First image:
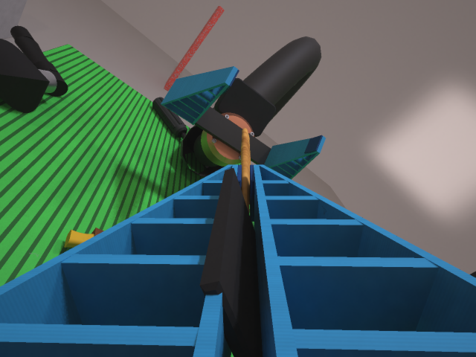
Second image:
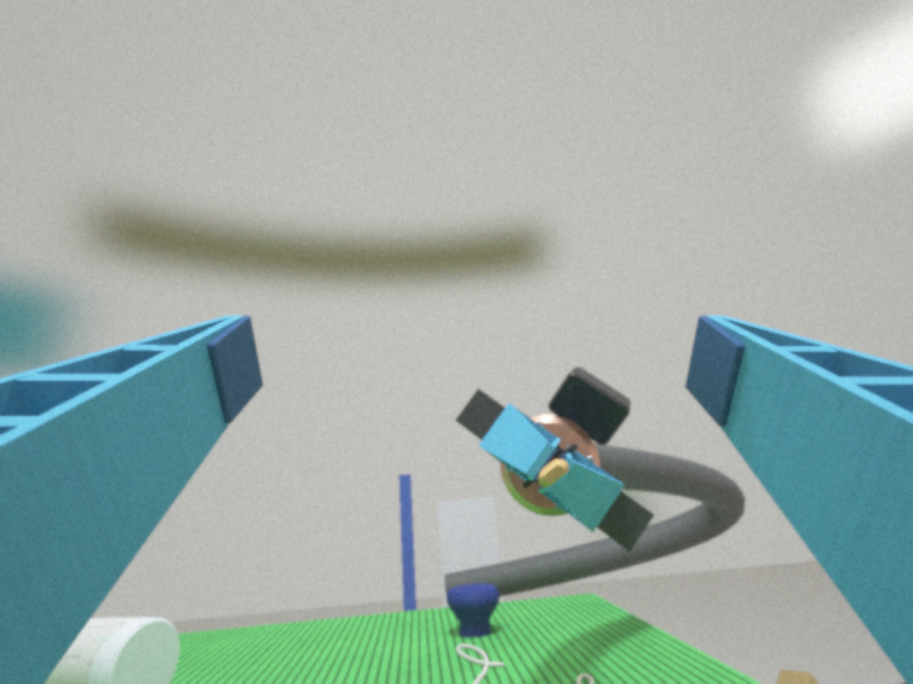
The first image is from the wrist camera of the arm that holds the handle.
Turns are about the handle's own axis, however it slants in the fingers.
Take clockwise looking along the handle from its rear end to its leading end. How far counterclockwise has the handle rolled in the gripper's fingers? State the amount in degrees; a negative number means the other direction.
17
